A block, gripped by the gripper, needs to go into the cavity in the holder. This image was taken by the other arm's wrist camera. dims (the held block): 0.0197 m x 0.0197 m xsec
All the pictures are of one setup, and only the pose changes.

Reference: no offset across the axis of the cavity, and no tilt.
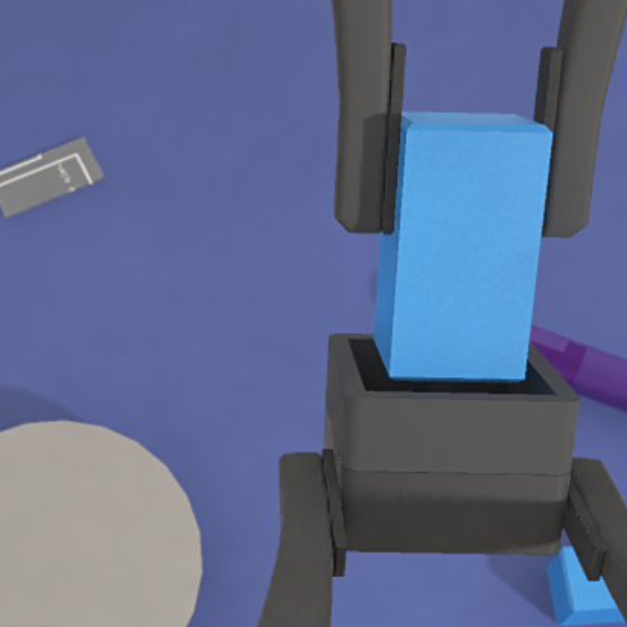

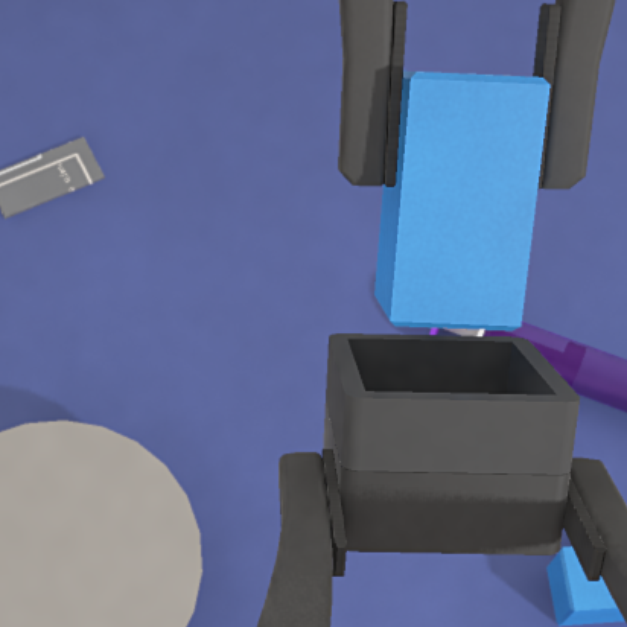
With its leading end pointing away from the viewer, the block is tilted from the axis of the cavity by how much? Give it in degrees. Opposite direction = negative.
-2
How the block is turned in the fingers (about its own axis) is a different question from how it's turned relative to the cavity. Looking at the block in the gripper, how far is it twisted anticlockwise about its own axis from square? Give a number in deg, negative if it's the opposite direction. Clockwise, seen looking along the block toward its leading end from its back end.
0
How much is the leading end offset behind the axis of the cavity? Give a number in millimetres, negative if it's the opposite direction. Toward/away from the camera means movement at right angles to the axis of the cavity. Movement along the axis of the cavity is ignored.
7.5
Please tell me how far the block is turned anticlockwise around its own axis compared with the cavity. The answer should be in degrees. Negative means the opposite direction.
0
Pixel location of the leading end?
(443, 315)
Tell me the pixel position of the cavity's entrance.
(444, 364)
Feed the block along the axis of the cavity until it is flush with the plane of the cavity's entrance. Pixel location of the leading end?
(440, 350)

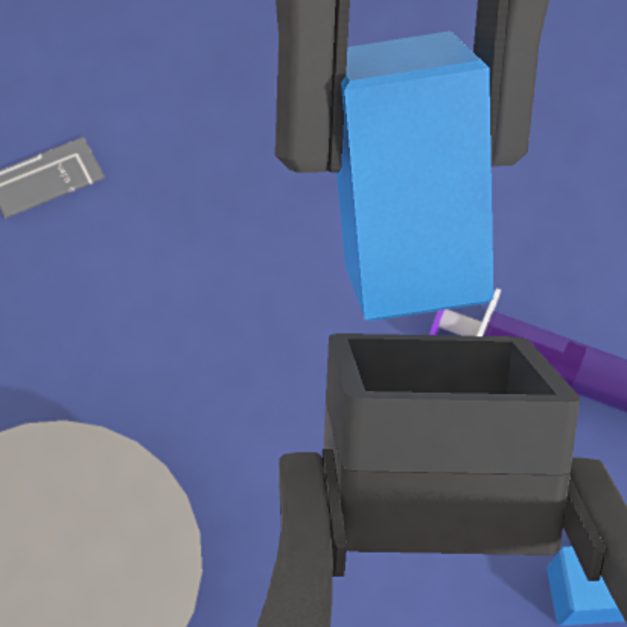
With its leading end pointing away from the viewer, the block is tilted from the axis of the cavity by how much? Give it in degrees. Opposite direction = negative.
13
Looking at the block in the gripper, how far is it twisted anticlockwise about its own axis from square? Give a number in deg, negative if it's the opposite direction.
-18
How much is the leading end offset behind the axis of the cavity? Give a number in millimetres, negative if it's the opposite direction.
8.8
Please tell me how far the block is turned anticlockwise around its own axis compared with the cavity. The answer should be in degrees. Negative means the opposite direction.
3
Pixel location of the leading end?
(416, 287)
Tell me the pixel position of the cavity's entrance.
(444, 364)
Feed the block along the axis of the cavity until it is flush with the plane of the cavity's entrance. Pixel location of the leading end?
(411, 346)

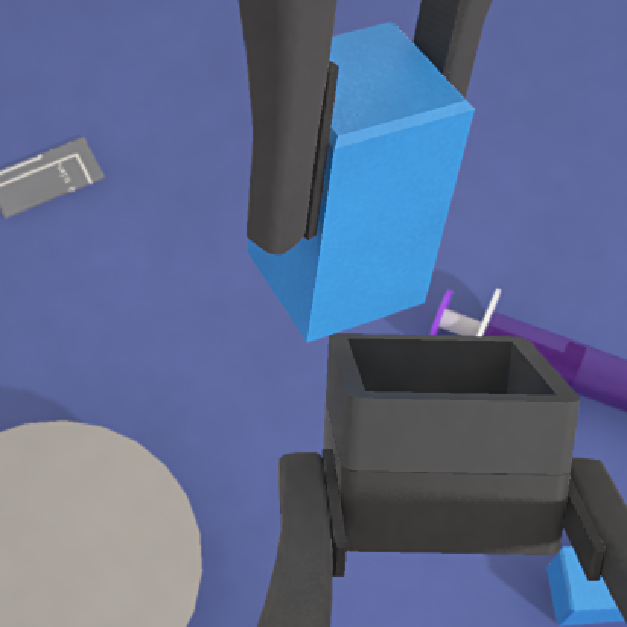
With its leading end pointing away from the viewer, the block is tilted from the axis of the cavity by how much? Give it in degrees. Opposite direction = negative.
32
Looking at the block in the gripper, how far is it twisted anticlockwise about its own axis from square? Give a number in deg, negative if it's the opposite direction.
-21
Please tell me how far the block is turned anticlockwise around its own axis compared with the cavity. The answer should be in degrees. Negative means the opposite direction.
26
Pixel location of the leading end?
(334, 281)
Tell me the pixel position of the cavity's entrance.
(444, 364)
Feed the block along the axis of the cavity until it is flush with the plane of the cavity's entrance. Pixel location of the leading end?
(329, 360)

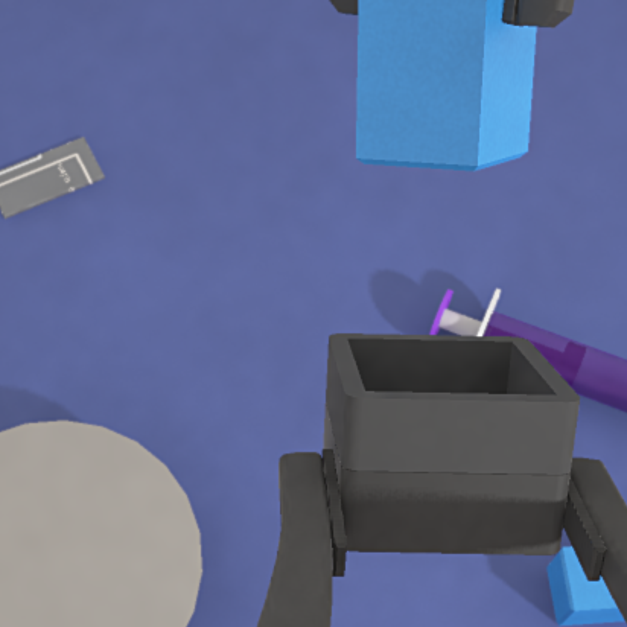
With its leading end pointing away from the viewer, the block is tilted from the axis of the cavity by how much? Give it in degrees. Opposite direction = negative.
0
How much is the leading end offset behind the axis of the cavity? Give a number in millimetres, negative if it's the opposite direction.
10.5
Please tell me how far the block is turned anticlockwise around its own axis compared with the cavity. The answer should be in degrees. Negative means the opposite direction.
-35
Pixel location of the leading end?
(442, 160)
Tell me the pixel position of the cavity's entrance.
(444, 364)
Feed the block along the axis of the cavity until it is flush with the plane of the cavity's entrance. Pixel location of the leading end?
(427, 344)

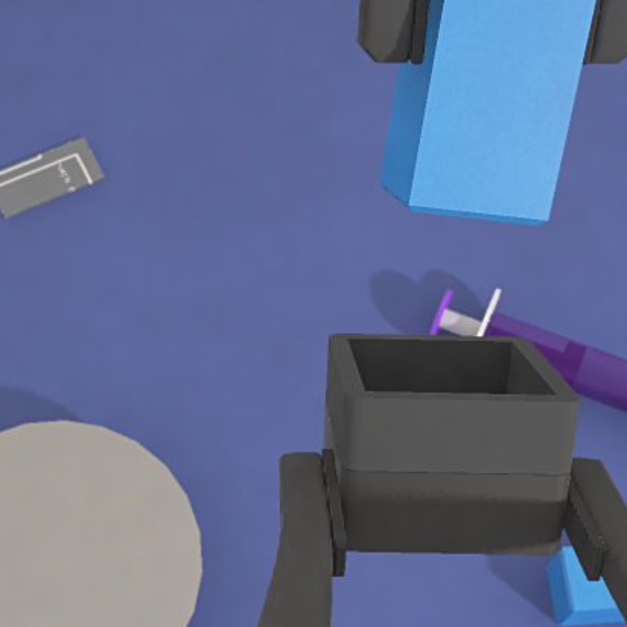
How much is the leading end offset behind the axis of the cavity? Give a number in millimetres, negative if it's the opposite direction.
-2.4
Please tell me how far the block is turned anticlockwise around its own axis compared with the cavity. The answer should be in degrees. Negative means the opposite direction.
5
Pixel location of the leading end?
(458, 206)
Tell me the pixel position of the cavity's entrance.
(444, 364)
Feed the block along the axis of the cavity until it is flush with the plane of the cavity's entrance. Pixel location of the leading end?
(443, 369)

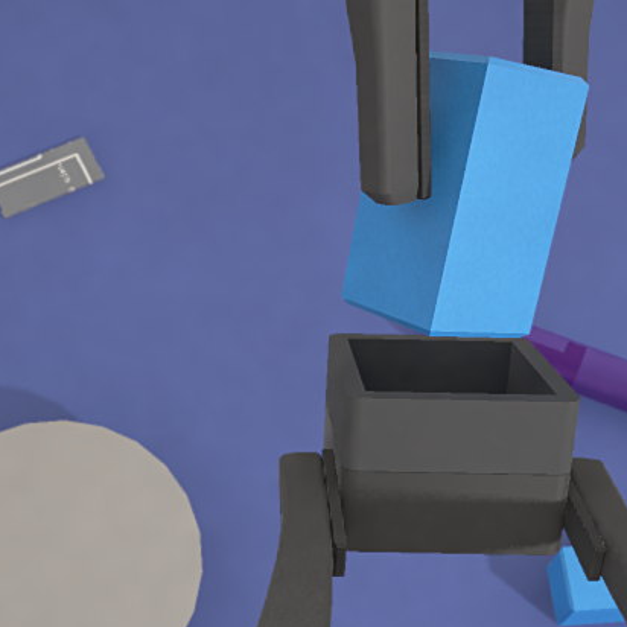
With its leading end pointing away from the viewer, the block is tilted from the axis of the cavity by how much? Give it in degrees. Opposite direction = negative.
-5
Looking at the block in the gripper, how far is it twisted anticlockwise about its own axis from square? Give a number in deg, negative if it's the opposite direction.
-2
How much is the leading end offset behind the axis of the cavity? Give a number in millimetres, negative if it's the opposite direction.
-6.0
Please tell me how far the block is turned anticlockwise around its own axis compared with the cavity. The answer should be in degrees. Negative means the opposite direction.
33
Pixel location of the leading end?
(432, 321)
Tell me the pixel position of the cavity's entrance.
(444, 364)
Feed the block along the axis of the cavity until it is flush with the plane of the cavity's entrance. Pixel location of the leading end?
(428, 374)

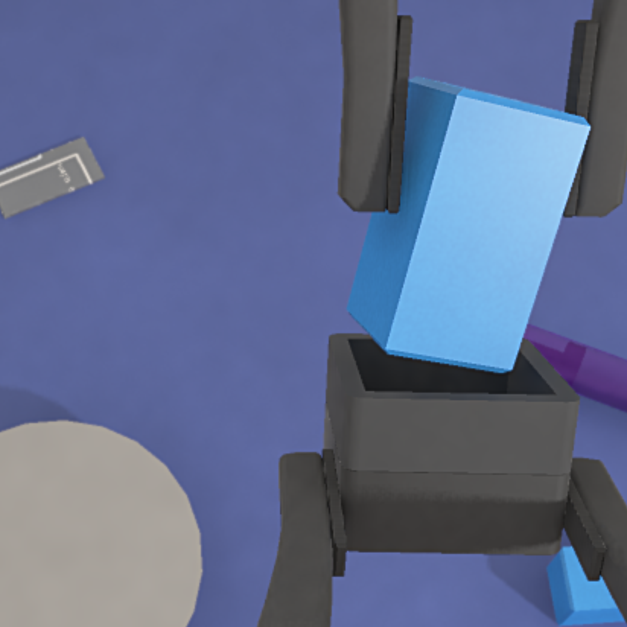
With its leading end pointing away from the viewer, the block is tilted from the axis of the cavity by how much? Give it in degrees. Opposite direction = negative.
-3
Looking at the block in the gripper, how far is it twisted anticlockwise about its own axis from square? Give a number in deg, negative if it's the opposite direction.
11
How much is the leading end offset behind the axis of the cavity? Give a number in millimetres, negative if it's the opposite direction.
-4.2
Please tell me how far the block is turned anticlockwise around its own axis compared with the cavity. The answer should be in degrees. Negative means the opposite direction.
11
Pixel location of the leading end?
(424, 344)
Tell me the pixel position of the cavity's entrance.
(444, 364)
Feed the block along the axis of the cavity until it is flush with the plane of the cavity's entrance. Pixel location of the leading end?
(422, 370)
